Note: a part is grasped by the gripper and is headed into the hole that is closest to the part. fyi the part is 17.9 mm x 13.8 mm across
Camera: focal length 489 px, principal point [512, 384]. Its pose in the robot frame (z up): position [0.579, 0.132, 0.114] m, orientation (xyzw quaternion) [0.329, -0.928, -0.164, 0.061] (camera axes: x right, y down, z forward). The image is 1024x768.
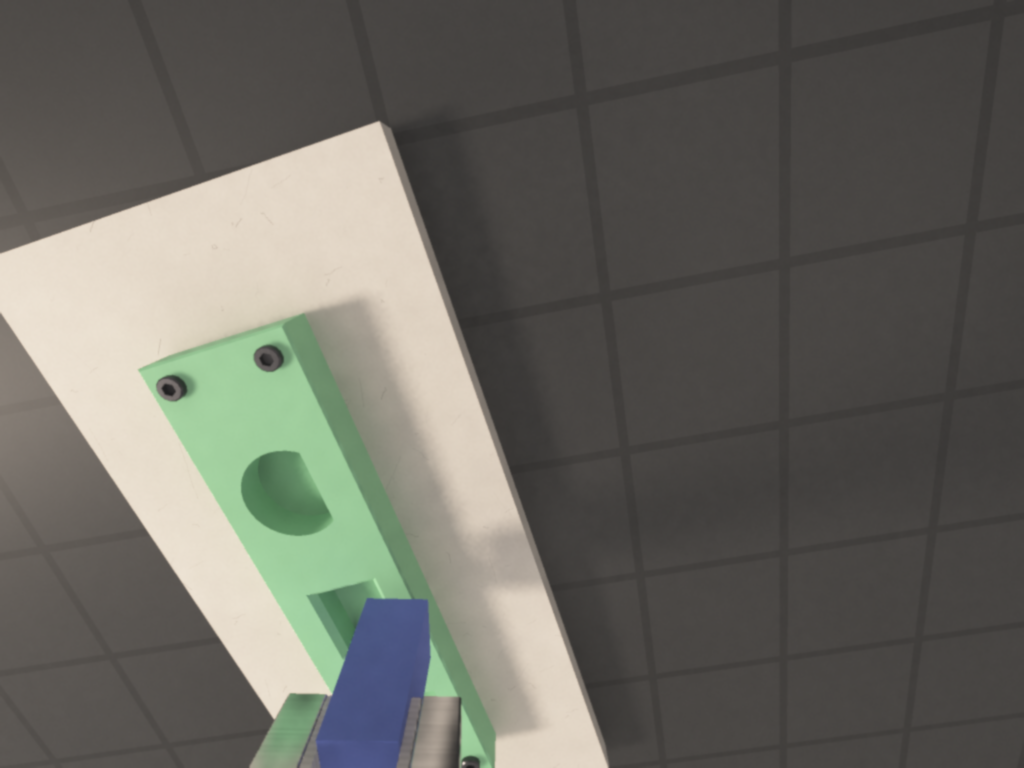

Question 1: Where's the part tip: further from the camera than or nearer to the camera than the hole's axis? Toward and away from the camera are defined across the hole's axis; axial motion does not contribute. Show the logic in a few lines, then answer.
Tip at [399, 628], hole at [358, 620]
Gap along the axis ≈ 6.5 mm
Pushed straight in, it lands at [405, 606]
Its miss has a component of 24.7 px nearer to the camera
Scale that way ≈ 3.14 px/mm
Offset = 24.7 / 3.14 = 7.9 mm
=> nearer

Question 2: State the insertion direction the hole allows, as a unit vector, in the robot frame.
[0.00, 0.00, -1.00]

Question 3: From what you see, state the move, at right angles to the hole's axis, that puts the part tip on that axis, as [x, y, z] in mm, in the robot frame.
[6.6, 10.9, 0.0]

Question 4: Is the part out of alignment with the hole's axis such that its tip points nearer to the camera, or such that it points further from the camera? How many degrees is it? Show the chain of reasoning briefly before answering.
If it were straight, the part would be seen about 48° from end-on
It's seen about 49° from end-on
Its back end leans 49 - 48 = 1° further from the camera, so its tip points nearer to the camera
=> nearer, 1°

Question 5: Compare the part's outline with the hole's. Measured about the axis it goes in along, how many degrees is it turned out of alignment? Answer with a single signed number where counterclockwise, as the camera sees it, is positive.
-18 degrees

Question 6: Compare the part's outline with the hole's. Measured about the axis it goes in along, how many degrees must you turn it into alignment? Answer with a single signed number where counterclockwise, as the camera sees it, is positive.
+18 degrees

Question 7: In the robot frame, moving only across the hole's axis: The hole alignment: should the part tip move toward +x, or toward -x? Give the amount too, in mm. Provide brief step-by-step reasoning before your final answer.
Move to the right ≈ -10.0 mm, along [-0.94, -0.35, 0.00]
Move further from the camera ≈ 7.9 mm, along [-0.35, 0.94, 0.00]
x: -10.0 × -0.94 + 7.9 × -0.35 = 6.6 mm
=> +x, 6.6 mm

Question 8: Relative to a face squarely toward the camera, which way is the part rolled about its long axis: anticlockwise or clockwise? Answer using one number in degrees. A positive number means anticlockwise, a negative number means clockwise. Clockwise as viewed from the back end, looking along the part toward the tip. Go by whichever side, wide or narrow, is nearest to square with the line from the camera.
14
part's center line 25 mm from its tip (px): [370, 739]
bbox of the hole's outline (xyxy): [315, 584, 399, 654]
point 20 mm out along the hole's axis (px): [330, 696]
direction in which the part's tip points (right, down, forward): [0.00, -0.36, 0.93]
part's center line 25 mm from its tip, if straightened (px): [371, 738]
